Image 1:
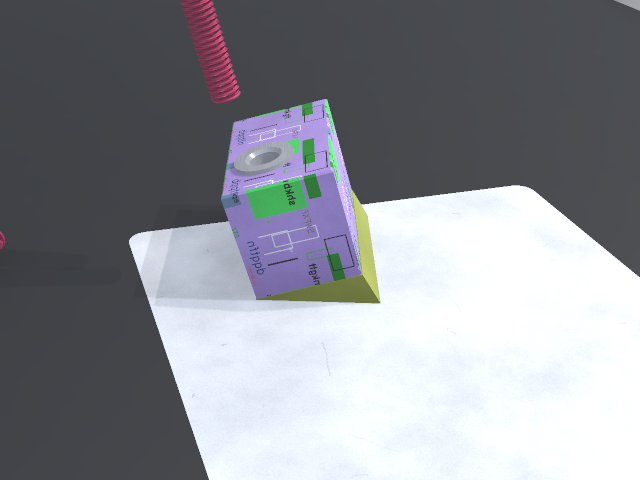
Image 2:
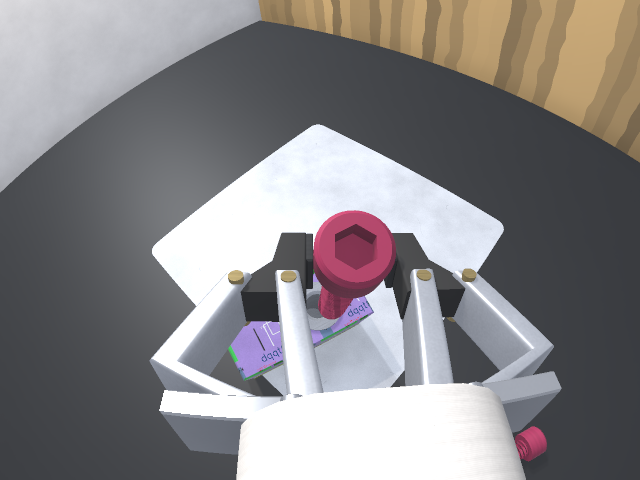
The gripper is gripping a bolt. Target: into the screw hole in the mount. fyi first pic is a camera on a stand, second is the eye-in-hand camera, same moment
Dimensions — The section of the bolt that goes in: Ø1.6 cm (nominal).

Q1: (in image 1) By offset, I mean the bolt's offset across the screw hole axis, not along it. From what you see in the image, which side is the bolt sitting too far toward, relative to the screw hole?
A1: The left
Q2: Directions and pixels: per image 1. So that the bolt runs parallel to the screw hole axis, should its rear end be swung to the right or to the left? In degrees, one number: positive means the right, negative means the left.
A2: -1
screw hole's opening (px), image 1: (263, 156)
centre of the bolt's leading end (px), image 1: (226, 97)
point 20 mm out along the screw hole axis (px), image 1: (252, 122)
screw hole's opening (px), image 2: (317, 305)
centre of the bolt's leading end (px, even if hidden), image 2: (331, 306)
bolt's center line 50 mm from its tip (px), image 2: (339, 287)
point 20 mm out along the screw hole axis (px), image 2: (319, 300)
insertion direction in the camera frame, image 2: [-0.07, 0.35, 0.94]
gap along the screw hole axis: 37.7 mm
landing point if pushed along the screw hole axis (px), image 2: (326, 315)
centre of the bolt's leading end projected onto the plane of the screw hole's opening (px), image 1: (247, 161)
